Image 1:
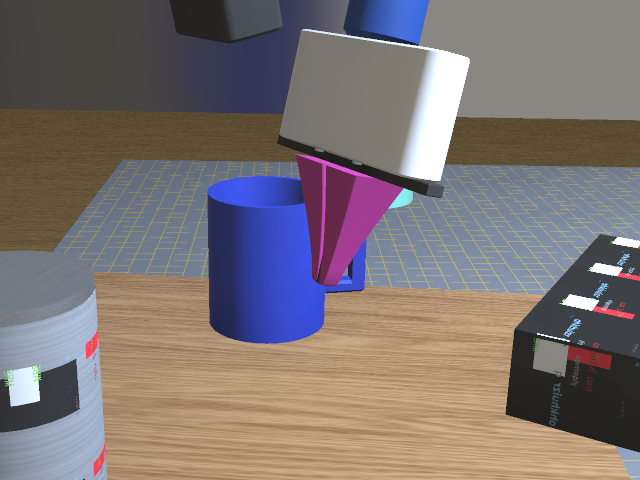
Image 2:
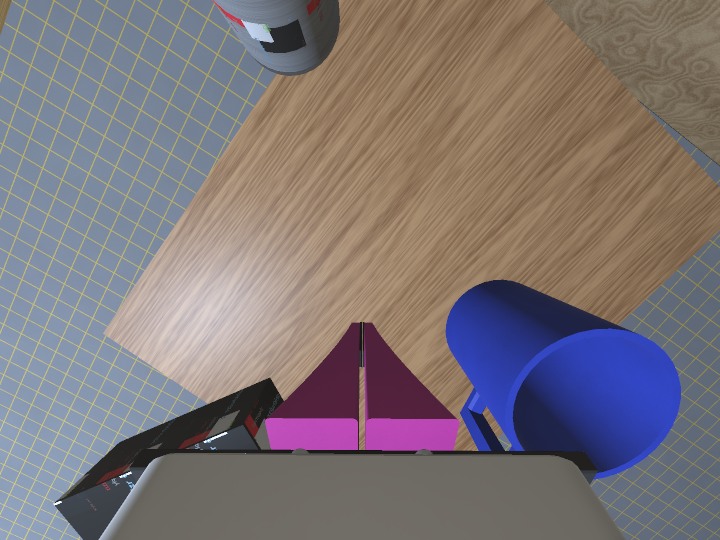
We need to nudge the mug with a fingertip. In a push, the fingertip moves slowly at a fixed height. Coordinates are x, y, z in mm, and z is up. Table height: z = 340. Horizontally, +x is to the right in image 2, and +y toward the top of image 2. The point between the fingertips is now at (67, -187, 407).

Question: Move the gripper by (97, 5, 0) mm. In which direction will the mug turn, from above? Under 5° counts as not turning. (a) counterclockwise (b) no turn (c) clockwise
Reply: c

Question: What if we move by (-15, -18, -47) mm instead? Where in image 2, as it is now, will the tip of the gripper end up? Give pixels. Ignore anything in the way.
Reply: (341, 325)

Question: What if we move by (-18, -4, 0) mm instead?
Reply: (327, 336)

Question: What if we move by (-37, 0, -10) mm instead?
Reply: (295, 321)

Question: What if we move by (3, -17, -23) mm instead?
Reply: (366, 340)

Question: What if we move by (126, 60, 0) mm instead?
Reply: (625, 212)

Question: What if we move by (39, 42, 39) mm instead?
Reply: (473, 262)

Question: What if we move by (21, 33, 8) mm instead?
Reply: (406, 271)
